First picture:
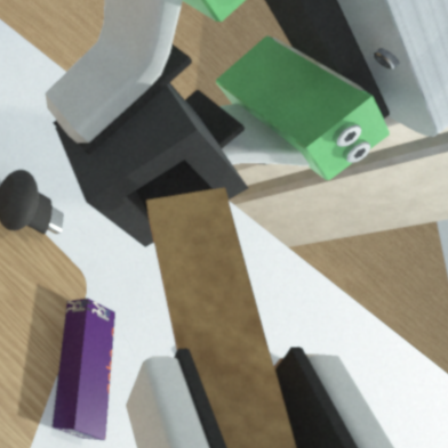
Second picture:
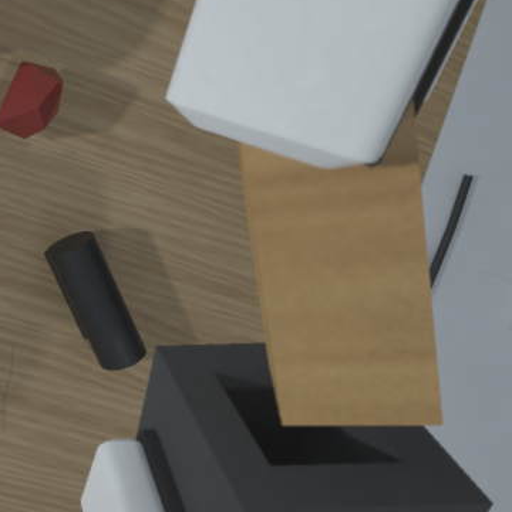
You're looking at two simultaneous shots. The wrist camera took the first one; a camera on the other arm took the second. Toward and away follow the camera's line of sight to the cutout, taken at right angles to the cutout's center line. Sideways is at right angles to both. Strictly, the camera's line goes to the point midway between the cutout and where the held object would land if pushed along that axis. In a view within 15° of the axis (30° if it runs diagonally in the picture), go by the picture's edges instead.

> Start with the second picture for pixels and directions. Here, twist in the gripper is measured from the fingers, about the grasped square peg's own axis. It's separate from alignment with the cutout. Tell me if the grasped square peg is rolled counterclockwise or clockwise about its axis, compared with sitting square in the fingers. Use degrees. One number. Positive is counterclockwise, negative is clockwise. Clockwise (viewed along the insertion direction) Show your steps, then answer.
Across its leading end, its midline runs from (275, 392) to (422, 389)
Square in the fingers, that would run from (276, 382) to (424, 400)
So it's rolled about 20° counterclockwise
Final answer: 20
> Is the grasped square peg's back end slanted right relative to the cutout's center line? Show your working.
Leading end at (345, 390)
20 mm back along its center line: (325, 223)
If it were straight, that would be at (407, 241)
The difference has a component of 83.7 px left
At about 11.73 px/mm, that's 83.7 / 11.73 = 7.1 mm
Its back end leans asin(7.1 / 20) = 21° that way, so its leading end points right
Final answer: No
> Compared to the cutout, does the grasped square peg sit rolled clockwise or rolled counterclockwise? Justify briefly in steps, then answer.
Across its leading end, its midline runs from (275, 392) to (422, 389)
Matched to the cutout, that would run from (282, 403) to (410, 377)
So it's rolled about 21° clockwise
Final answer: Clockwise
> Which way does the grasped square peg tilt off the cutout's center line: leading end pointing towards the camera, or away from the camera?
Towards
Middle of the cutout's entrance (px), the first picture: (168, 195)
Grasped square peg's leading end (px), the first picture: (184, 205)
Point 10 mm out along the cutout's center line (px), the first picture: (188, 231)
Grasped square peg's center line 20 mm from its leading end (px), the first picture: (208, 305)
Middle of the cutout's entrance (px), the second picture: (302, 414)
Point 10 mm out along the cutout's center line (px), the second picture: (326, 349)
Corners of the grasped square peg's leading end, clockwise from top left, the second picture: (268, 363), (404, 358), (443, 425), (282, 425)
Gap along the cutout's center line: 5.7 mm
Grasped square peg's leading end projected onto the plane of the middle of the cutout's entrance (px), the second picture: (331, 427)
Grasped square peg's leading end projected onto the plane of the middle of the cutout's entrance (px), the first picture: (172, 185)
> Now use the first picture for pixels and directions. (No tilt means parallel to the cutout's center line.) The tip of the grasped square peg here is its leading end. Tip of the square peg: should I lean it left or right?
Left.
